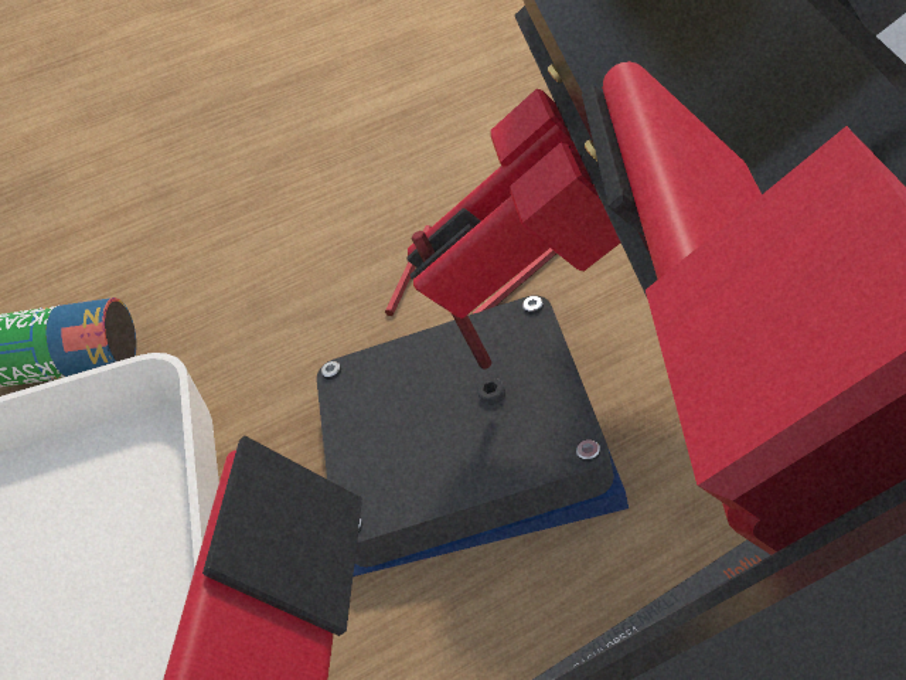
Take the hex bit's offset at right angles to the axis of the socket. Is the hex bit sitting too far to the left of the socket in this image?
No

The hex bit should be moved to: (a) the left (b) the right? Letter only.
a

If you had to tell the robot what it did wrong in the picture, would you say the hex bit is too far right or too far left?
I'd say it's too far right.

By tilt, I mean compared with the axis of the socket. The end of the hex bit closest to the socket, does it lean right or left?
It leans right.

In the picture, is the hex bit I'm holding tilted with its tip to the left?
No

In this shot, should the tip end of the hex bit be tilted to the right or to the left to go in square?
It should be tilted to the left.

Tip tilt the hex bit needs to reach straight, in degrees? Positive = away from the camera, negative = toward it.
+9°

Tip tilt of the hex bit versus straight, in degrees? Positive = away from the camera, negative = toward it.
-9°
